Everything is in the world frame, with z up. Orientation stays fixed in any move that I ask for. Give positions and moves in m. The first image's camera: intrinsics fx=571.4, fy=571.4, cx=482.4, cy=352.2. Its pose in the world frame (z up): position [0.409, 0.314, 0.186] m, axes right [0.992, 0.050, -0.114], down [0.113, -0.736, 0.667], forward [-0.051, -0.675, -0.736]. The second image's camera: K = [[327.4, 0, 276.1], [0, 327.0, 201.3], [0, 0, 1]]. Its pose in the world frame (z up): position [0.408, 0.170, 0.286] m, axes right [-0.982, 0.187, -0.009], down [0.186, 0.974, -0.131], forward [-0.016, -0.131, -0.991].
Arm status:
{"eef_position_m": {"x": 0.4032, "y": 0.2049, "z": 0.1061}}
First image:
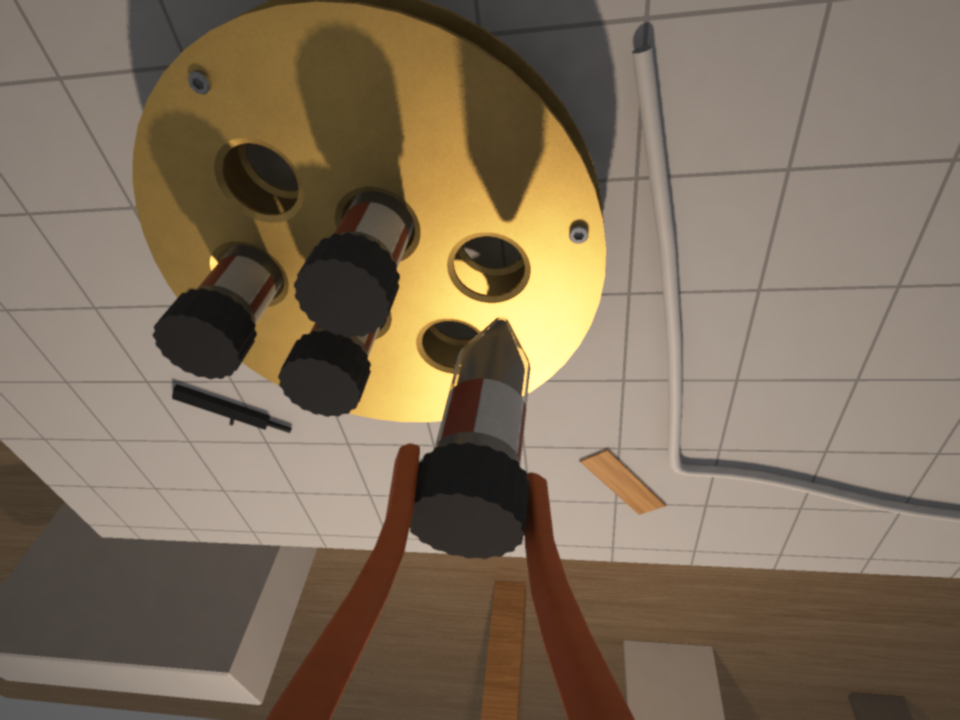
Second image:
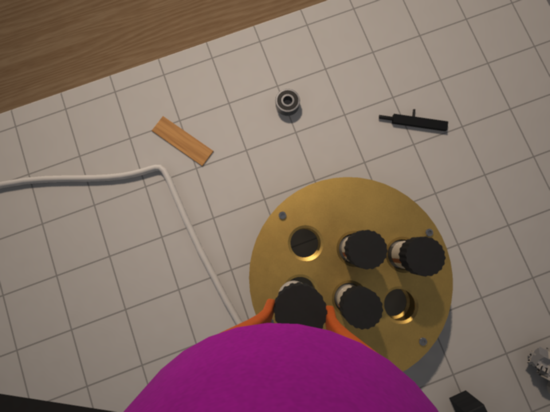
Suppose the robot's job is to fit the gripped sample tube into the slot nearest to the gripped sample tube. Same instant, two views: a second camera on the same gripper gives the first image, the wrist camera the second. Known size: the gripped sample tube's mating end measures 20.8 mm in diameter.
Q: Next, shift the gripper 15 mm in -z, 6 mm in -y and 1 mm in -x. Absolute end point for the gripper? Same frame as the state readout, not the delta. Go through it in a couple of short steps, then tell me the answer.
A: Now at {"x": 0.4032, "y": 0.2049, "z": 0.1061}
Move by {"x": -0.0010, "y": -0.0060, "z": -0.0150}
x: 0.4032 - 0.0010 = 0.4022
y: 0.2049 - 0.0060 = 0.1989
z: 0.1061 - 0.0150 = 0.0911
So: {"x": 0.4022, "y": 0.1989, "z": 0.0911}
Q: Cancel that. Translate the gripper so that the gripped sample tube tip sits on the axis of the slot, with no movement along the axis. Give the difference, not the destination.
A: {"x": -0.0065, "y": 0.0038, "z": 0.0000}
